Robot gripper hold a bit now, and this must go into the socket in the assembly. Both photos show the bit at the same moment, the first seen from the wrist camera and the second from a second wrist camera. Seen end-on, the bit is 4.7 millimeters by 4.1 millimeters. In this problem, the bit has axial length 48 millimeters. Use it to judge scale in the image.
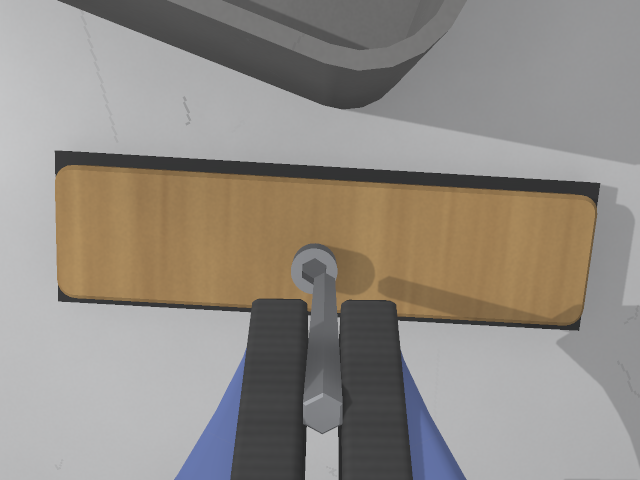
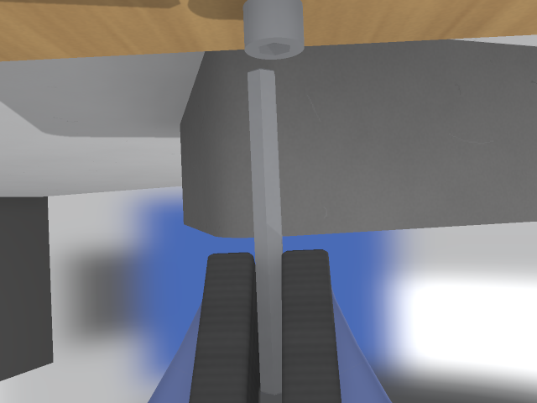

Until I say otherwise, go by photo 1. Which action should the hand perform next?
Tilt the bit's tail end 2 degrees toward the top of the picture, pivoting on its leading end. Roll it 3 degrees clockwise, as seen from its tail end. Shift the bit 0.0021 m to the left and 0.0015 m toward the top of the picture. Then push it straight in.
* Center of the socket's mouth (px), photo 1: [314, 271]
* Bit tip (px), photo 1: [324, 283]
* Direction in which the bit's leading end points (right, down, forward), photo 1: [0.01, -0.20, 0.98]
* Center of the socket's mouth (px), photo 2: [274, 49]
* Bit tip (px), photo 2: [261, 72]
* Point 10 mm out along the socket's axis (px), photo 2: [276, 112]
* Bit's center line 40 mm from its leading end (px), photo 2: [272, 333]
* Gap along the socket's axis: 0.0041 m
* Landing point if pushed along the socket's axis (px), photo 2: [260, 46]
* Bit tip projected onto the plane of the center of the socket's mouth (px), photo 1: [324, 278]

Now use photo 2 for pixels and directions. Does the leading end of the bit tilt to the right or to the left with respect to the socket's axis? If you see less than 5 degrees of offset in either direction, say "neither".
neither
